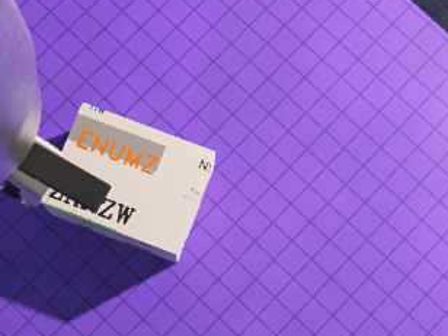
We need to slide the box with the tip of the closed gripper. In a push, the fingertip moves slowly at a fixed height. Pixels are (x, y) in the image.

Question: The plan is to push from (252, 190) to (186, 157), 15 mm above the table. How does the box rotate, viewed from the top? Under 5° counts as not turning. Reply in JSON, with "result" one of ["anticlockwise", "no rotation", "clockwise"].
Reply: {"result": "anticlockwise"}
